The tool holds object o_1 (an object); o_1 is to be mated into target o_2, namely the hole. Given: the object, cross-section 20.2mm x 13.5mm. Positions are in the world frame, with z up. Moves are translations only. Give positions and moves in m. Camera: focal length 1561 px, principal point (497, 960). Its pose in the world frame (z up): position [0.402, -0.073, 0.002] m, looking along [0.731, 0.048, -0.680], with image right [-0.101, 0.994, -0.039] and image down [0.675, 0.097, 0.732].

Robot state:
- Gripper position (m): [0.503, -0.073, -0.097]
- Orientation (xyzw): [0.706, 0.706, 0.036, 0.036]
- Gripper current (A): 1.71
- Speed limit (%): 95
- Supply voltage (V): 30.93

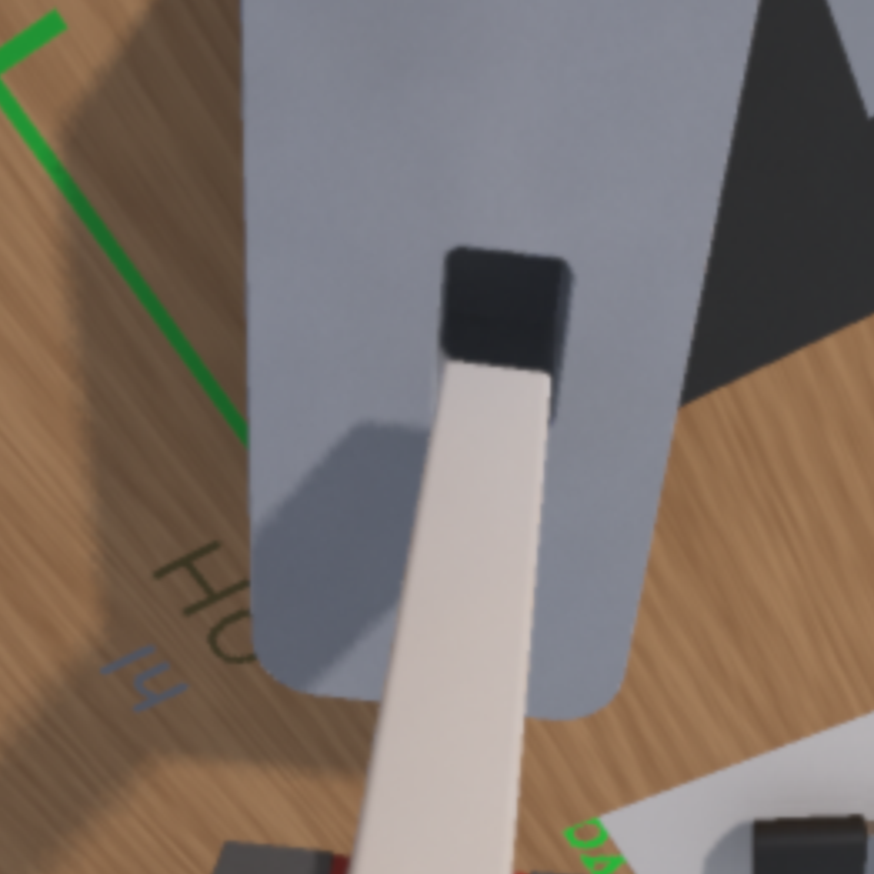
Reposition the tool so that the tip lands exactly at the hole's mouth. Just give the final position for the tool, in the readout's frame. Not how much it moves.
[0.496, -0.073, -0.109]

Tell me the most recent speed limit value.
95%
